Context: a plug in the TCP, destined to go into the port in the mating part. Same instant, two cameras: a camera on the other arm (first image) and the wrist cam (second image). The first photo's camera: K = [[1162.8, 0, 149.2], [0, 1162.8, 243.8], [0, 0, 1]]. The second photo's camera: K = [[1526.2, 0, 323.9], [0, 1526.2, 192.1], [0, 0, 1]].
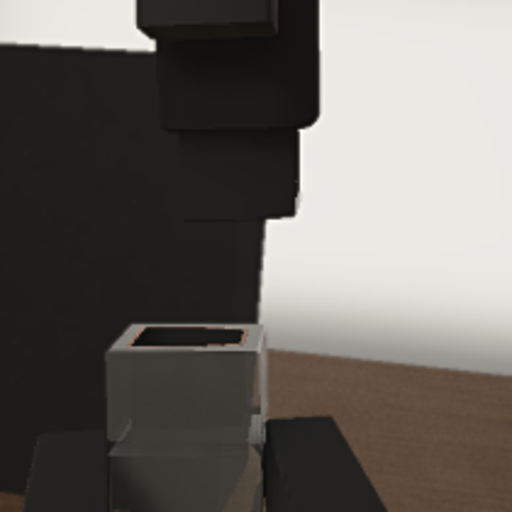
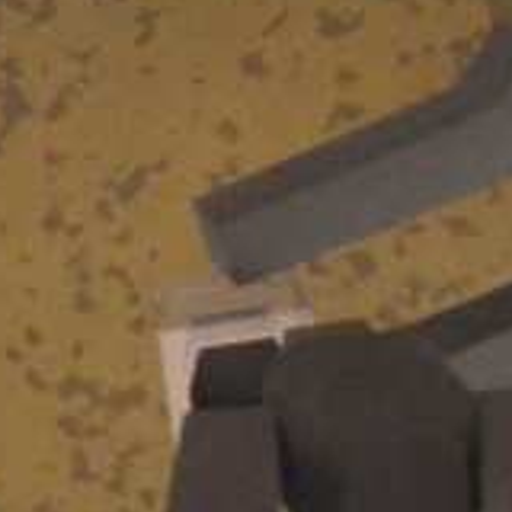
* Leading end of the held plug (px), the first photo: [243, 211]
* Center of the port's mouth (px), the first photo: [189, 336]
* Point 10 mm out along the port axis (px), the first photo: [188, 265]
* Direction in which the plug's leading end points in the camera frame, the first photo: [0.04, 0.98, 0.20]
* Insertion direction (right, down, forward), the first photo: [0.03, 0.99, 0.11]
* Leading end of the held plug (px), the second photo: [327, 376]
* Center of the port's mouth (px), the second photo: [243, 392]
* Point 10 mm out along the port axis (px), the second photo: [250, 425]
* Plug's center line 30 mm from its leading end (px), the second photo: [400, 489]
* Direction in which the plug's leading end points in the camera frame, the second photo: [-0.24, -0.26, 0.93]
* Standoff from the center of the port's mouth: 18.0 mm
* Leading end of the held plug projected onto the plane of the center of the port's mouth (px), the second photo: [307, 322]
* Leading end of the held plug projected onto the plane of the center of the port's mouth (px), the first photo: [246, 350]

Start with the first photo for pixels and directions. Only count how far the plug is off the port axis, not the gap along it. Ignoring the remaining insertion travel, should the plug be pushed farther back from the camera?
Yes.

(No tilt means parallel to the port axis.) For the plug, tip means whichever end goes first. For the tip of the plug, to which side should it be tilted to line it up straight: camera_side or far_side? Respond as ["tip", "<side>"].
["tip", "camera_side"]

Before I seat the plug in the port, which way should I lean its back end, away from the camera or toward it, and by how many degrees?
Away from the camera, by 6 degrees.
